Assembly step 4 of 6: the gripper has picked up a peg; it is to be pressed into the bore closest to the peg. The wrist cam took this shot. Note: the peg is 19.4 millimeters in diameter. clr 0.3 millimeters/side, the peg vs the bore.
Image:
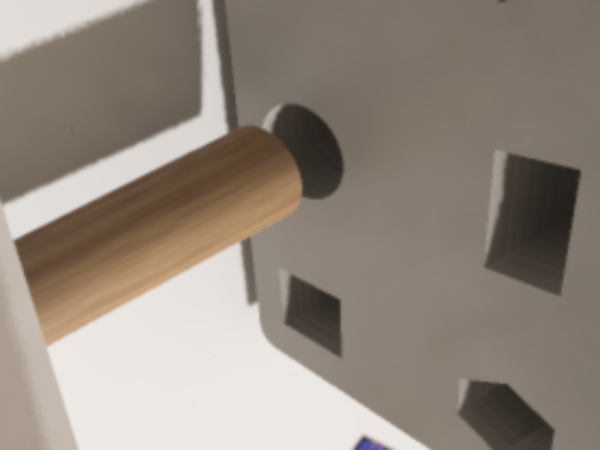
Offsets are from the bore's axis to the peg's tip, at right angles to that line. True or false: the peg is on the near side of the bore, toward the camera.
False
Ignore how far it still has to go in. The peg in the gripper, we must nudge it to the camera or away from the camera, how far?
To the camera, 2 mm.
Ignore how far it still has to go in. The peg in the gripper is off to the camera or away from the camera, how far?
Away from the camera, 2 mm.
